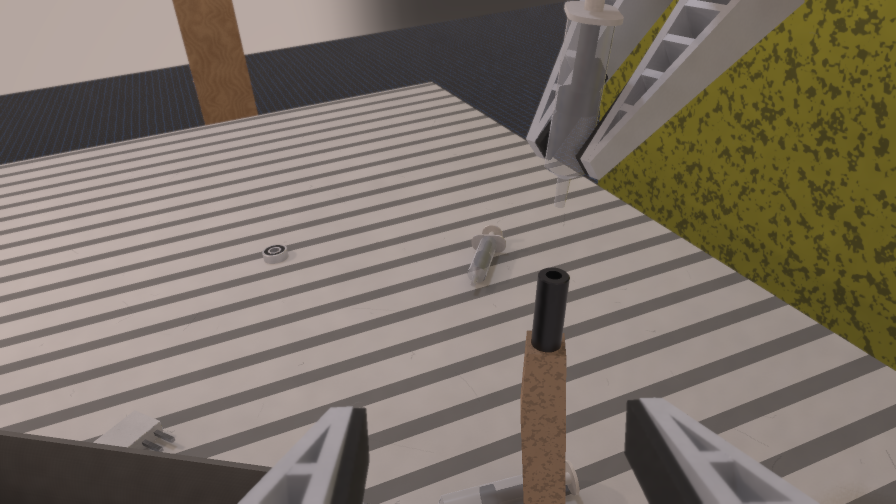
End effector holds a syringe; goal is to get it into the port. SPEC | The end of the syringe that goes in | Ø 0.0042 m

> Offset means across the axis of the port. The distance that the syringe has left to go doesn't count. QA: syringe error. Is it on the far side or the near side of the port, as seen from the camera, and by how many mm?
Far side, 3.1 mm

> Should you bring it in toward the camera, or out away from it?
In toward the camera

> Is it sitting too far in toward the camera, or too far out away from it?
Too far out away from it

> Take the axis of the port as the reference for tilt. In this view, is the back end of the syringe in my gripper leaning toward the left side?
No

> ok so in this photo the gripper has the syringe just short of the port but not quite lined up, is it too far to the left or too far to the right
too far to the left

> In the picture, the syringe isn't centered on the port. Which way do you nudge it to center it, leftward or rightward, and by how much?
Rightward, 0.8 mm
